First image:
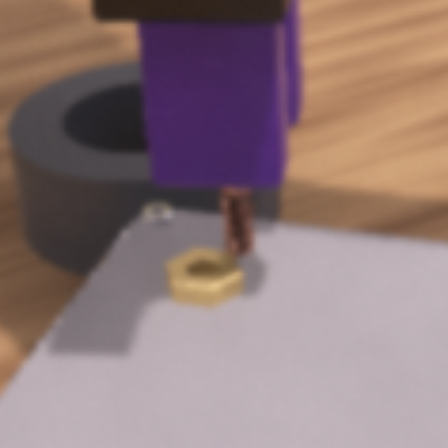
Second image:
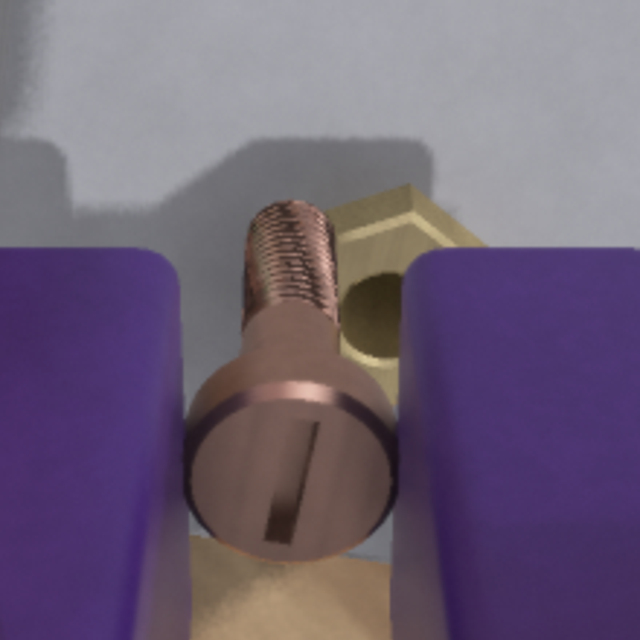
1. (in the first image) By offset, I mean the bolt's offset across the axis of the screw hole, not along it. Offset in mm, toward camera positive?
-4.4 mm
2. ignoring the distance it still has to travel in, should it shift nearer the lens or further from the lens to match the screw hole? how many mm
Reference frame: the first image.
nearer the lens, 4.4 mm
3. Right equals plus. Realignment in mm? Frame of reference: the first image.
-6.2 mm
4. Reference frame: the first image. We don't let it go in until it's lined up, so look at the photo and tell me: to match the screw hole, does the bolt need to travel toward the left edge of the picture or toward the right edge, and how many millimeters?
Toward the left edge, 6.2 mm
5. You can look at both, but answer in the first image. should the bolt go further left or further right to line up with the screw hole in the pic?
further left
